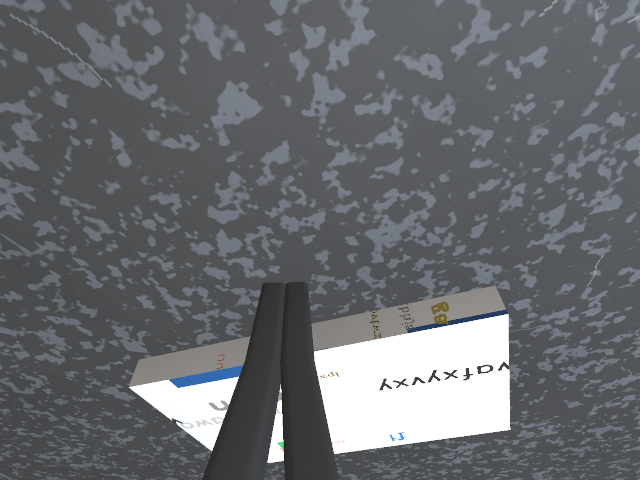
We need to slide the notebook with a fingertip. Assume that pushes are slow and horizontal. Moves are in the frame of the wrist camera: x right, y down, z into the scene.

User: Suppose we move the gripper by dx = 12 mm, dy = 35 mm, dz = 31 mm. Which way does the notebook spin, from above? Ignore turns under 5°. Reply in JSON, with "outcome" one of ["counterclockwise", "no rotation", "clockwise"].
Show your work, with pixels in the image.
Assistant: The push goes from (286, 295) to (323, 374).
In the image, it goes mostly down.
The center of mass is at (335, 396).
The push's line passes through the center of mass.
Pushing down, through the center of mass, slides it with almost no turn.
Answer: {"outcome": "no rotation"}
